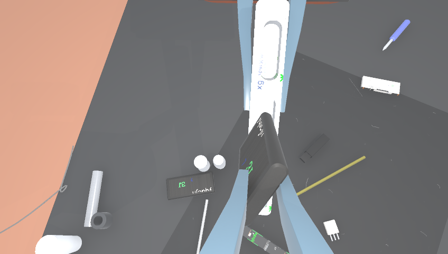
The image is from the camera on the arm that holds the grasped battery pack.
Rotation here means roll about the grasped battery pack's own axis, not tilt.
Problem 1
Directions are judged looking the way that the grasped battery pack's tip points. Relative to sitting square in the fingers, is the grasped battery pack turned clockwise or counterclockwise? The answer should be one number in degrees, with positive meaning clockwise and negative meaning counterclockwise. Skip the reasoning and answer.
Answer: +28
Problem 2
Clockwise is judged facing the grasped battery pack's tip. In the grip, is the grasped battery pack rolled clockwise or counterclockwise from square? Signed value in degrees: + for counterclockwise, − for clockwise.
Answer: +28
